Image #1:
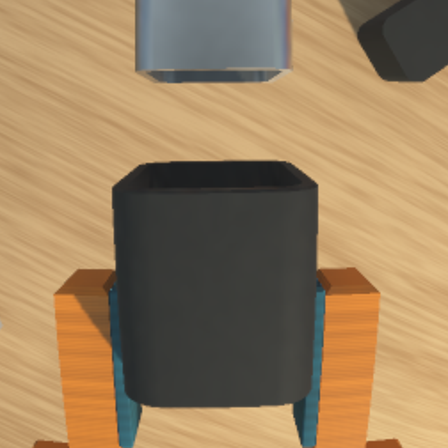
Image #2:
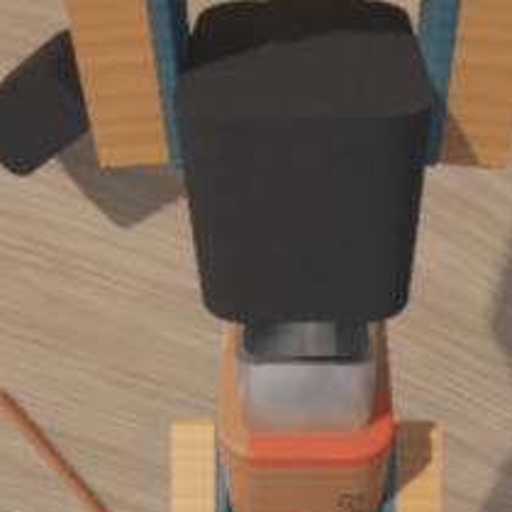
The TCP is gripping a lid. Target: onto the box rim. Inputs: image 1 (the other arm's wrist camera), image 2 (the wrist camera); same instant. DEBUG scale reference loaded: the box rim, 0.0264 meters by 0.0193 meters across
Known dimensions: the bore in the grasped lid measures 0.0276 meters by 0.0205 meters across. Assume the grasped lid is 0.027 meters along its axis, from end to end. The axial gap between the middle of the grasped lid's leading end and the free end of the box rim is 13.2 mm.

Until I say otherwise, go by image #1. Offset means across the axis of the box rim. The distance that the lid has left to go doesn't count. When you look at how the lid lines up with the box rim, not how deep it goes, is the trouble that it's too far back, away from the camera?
No
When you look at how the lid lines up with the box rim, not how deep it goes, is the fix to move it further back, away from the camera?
Yes
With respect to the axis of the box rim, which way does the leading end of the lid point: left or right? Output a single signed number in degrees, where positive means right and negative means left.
0
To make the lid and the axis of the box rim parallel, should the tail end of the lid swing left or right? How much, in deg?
0 degrees
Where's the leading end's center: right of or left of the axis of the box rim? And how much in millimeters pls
0.0 mm
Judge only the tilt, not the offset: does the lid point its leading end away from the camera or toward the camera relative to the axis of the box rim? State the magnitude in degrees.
1 degree toward
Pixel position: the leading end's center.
(214, 172)
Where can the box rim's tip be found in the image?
(214, 77)
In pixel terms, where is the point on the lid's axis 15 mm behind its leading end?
(216, 278)
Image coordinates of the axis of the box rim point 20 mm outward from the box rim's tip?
(215, 217)
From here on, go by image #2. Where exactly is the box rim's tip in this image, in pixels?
(305, 294)
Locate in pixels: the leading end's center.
(305, 238)
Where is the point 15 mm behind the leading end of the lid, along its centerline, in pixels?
(304, 138)
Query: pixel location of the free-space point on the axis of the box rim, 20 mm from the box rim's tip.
(305, 181)
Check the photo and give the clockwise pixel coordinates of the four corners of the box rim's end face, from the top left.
(242, 236), (368, 236), (379, 365), (231, 365)
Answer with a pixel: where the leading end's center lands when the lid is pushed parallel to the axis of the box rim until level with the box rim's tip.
(305, 310)
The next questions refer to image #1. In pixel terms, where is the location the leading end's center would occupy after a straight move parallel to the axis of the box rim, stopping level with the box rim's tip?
(214, 75)
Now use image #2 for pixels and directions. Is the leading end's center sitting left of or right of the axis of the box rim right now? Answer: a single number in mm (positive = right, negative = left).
0.0
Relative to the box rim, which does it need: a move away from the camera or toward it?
away
